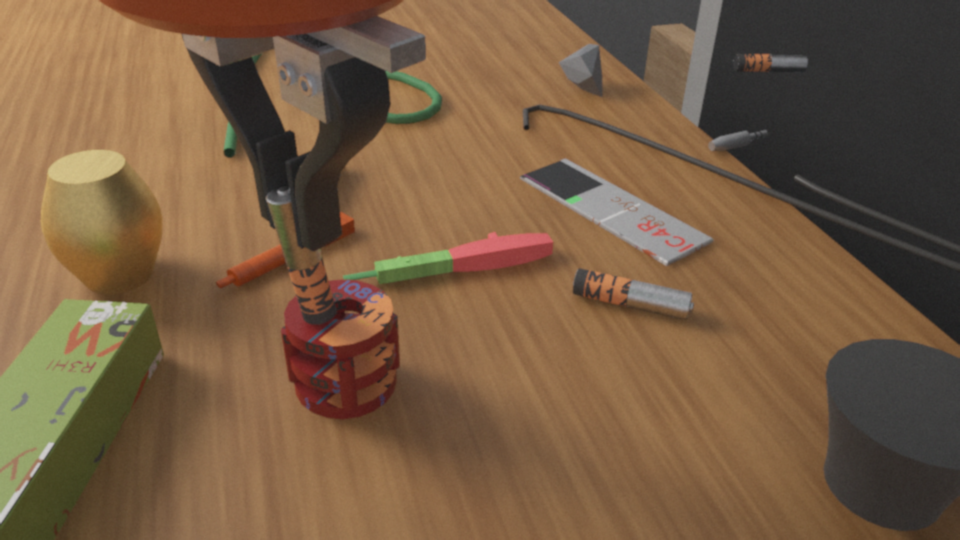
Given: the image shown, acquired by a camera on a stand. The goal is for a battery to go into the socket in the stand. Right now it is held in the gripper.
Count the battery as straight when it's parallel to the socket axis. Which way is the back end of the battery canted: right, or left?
It's canted left.

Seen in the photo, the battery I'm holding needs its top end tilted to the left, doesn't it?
No

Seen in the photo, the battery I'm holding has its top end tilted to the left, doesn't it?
Yes

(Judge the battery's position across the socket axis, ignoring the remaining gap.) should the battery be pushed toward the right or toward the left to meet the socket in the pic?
toward the right

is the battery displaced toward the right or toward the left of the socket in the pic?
toward the left

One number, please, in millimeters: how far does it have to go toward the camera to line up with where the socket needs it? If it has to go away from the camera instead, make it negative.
-2.5 mm

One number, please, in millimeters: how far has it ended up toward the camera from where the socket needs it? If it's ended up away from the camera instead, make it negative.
+2.5 mm
